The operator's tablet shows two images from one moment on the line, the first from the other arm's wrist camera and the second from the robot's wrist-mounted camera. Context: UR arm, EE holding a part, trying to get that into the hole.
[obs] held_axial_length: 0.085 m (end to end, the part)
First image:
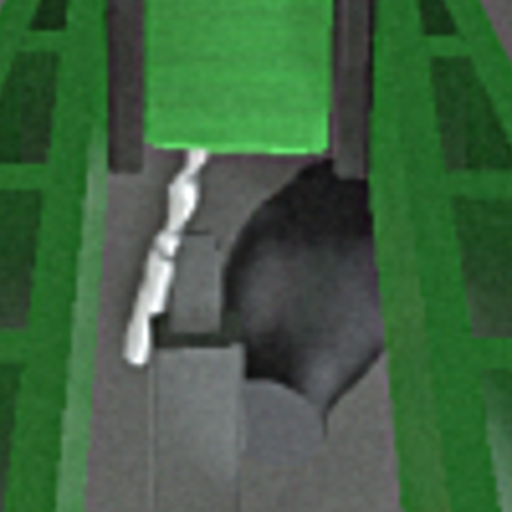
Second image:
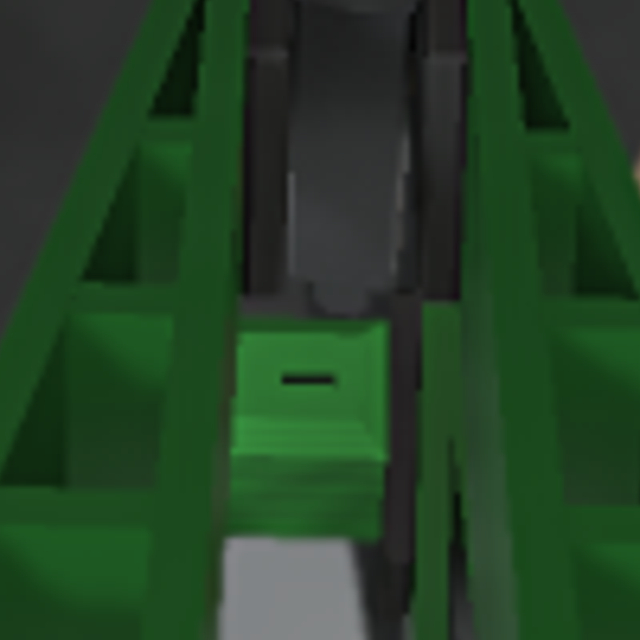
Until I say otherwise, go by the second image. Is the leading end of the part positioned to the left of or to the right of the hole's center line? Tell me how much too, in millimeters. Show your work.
Leading end at (341, 311), hole at (309, 379)
Gap along the axis ≈ 10.3 mm
Pushed straight in, it lands at (338, 371)
Its miss has a component of 28.1 px to the right
Scale that way ≈ 13.68 px/mm
Offset = 28.1 / 13.68 = 2.1 mm
Answer: Right, 2.1 mm
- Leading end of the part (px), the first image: (196, 233)
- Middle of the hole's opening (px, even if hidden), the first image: (224, 125)
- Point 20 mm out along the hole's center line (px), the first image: (221, 343)
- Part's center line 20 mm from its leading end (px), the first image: (194, 443)
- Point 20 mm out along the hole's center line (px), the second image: (313, 259)
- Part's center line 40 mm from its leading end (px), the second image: (354, 30)
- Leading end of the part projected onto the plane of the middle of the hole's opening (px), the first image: (197, 119)
